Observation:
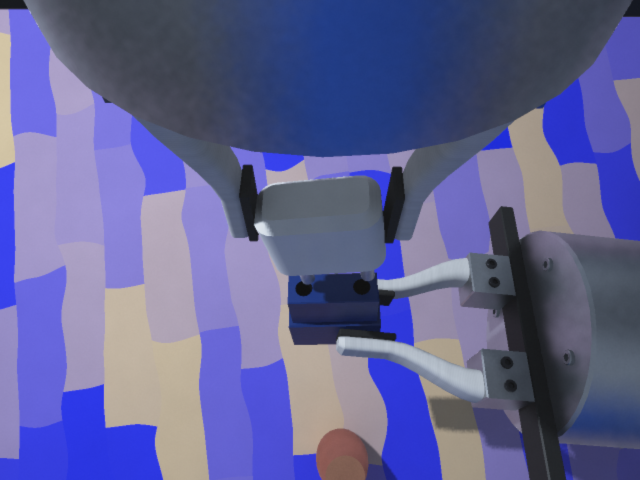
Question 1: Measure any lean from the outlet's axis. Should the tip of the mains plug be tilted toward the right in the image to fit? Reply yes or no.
no
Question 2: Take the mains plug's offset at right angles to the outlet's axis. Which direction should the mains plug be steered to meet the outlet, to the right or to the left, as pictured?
It should be steered to the left.
